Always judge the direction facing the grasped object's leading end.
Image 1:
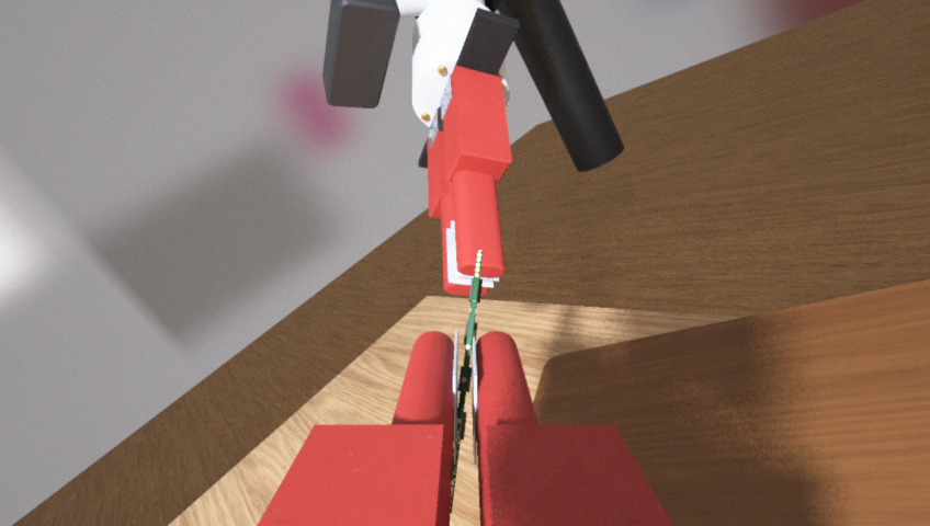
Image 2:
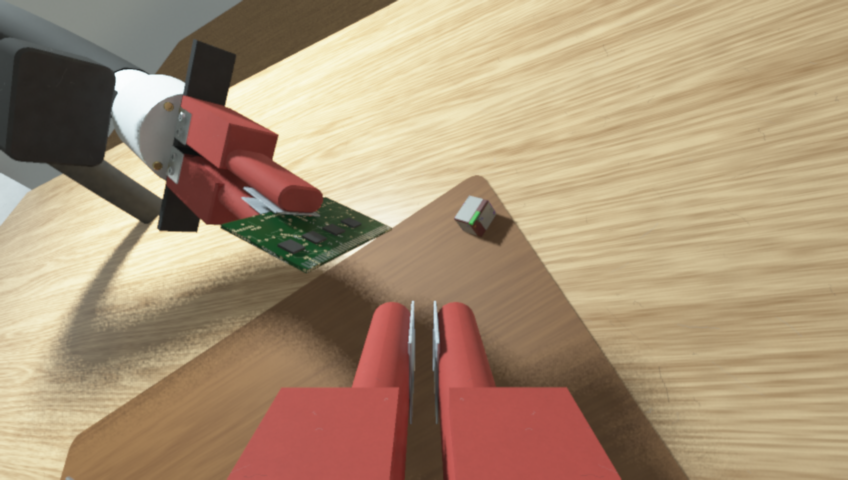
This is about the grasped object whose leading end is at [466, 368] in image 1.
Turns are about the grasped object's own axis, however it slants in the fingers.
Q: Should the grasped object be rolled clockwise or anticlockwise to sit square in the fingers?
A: Clockwise

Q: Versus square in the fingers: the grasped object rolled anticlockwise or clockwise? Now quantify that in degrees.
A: Anticlockwise, 7°
